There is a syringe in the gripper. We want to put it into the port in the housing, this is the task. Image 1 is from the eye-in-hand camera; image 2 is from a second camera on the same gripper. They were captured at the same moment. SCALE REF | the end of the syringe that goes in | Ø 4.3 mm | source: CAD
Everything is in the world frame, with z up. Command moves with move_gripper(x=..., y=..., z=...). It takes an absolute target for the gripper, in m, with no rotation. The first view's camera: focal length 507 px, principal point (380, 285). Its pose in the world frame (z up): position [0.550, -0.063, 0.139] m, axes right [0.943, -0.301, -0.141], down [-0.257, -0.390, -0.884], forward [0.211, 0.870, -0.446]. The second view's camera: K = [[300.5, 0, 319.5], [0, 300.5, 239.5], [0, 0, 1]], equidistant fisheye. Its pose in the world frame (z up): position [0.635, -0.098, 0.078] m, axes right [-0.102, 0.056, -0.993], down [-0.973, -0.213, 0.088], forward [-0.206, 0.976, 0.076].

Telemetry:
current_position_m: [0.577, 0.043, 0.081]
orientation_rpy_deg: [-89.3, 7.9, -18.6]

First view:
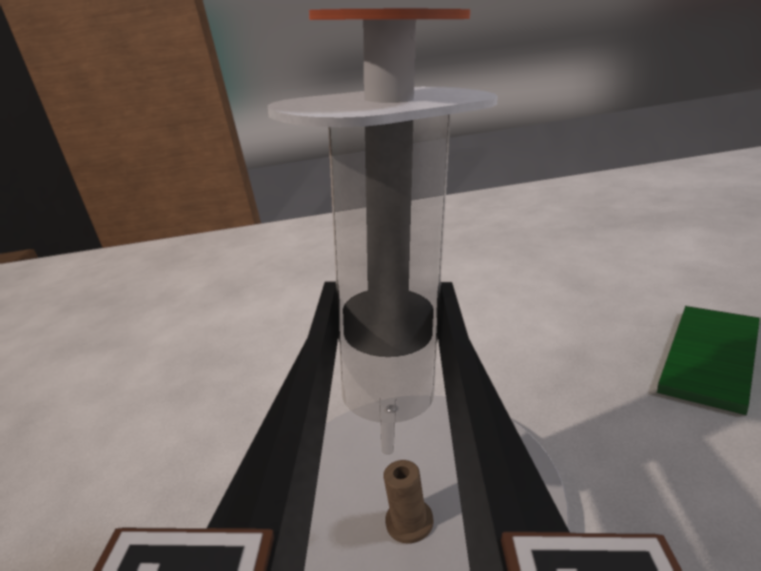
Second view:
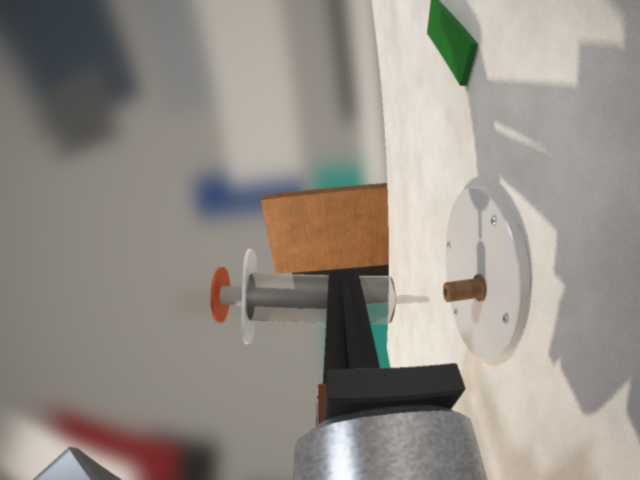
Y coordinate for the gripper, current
0.043 m
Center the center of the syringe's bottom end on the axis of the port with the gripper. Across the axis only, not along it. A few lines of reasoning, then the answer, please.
Now at [0.577, 0.043, 0.081]
Move by [0.003, 0.000, 0.000]
x: 0.577 + 0.003 = 0.580
y: 0.043 + 0.000 = 0.043
z: 0.081 + 0.000 = 0.081
=> move_gripper(x=0.580, y=0.043, z=0.081)
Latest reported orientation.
[-89.3, 7.9, -18.6]
